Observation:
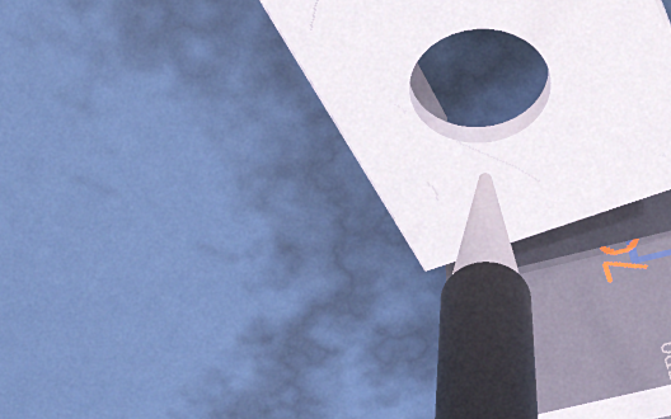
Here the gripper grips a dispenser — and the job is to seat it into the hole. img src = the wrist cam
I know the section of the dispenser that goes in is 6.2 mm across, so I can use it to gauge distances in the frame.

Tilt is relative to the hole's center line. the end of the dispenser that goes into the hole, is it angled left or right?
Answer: right
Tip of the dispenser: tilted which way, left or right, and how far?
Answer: 2° to the right
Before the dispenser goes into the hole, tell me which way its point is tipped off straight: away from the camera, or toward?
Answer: Away
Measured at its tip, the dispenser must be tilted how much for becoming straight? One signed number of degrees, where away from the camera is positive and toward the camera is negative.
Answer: -14°
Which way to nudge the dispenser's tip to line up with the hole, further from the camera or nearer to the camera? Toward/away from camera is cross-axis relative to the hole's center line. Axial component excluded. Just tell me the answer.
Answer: nearer
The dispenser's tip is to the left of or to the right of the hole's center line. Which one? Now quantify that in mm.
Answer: left, 0.3 mm
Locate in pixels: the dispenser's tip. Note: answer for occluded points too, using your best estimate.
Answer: (485, 178)
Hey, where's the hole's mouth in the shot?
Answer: (480, 87)
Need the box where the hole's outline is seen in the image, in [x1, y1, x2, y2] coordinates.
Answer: [409, 28, 551, 143]
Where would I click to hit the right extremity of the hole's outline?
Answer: (551, 81)
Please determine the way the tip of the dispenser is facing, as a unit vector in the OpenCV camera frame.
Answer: [0.00, -0.47, 0.89]
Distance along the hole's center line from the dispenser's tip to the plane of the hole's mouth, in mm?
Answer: 11.4 mm
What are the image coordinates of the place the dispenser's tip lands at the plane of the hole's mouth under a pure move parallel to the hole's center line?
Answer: (478, 105)
